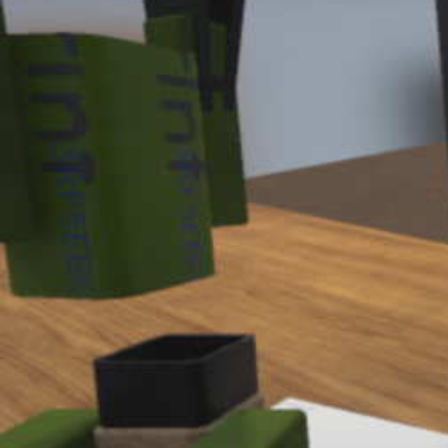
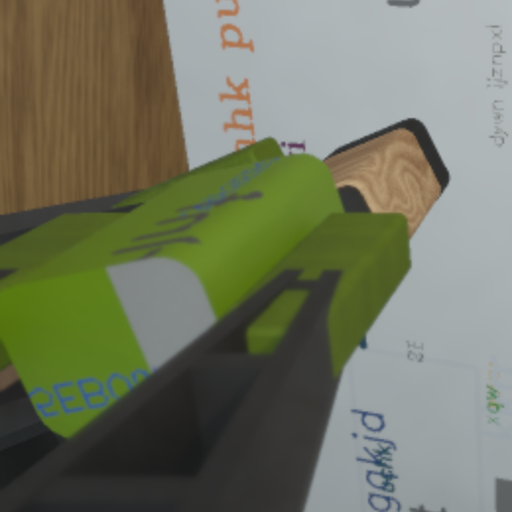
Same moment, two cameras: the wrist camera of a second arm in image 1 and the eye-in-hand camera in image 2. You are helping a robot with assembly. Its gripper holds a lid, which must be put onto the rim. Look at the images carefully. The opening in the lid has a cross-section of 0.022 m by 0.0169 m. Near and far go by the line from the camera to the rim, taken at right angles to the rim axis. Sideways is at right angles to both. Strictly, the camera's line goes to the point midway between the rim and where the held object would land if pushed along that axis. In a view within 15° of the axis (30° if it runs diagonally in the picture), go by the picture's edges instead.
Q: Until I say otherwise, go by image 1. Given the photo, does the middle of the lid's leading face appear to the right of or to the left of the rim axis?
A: Left
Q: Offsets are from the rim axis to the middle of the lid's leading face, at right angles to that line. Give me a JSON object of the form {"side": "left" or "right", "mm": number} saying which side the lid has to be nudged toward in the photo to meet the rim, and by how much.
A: {"side": "right", "mm": 7.0}
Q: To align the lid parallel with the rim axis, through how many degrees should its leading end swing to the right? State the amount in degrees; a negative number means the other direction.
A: -1
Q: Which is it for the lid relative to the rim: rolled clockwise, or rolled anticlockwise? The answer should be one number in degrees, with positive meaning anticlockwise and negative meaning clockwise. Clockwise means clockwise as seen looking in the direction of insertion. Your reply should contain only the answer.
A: -10
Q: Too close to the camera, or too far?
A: Too far.
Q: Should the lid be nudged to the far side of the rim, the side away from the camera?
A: No
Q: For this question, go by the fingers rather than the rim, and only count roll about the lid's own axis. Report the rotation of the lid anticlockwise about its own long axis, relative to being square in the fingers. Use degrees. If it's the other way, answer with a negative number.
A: 12
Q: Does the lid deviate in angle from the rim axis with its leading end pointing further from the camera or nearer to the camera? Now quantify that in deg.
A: Further, 2°
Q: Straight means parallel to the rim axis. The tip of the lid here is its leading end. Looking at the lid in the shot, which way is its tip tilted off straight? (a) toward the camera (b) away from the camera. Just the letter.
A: b
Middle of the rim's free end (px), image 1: (180, 346)
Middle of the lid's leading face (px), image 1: (121, 284)
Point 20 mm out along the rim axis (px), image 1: (168, 211)
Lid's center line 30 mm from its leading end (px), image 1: (96, 80)
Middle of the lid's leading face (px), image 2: (267, 224)
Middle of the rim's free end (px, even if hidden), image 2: (301, 266)
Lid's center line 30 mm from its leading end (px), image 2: (143, 330)
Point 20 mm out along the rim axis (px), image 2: (244, 329)
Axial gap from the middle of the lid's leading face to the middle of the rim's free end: 8.9 mm
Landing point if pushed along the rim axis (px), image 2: (291, 202)
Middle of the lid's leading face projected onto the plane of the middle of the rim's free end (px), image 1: (127, 341)
